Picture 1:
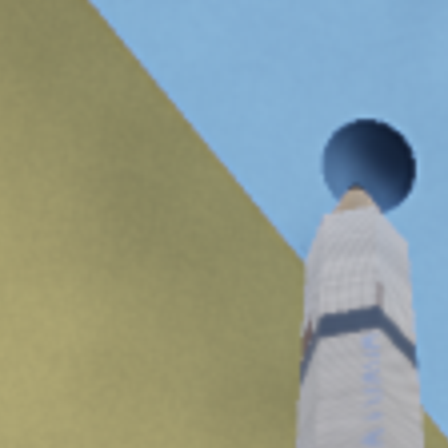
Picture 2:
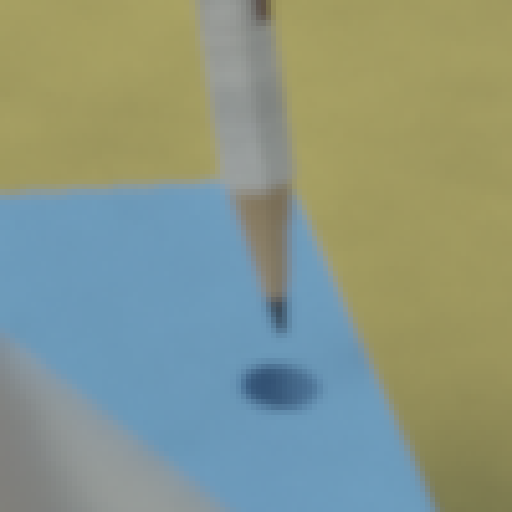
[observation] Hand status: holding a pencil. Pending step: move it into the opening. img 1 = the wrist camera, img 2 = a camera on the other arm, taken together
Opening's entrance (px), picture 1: [368, 167]
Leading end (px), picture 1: [356, 187]
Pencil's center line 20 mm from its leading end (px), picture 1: [357, 274]
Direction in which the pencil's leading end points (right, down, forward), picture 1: [-0.06, -0.38, 0.92]
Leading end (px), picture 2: [281, 332]
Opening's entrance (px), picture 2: [280, 386]
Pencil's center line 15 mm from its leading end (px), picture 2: [259, 182]
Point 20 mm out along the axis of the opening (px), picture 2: [295, 205]
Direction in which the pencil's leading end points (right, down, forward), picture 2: [0.17, 0.93, 0.32]
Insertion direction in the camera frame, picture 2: [-0.02, 0.84, 0.54]
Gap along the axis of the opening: 5.6 mm
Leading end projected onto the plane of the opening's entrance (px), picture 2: [277, 381]
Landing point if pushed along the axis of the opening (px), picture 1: [375, 174]
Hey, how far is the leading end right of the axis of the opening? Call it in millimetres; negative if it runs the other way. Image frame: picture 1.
0.6
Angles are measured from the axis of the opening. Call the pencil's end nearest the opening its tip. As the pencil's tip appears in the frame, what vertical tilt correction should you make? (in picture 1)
Tip tilted down
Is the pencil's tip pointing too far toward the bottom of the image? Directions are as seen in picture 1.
No
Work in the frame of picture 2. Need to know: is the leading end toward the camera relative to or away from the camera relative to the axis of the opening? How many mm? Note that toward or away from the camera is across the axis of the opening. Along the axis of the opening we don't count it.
0.7 mm away
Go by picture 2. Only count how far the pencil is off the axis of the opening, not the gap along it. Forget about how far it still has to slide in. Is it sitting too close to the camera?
No
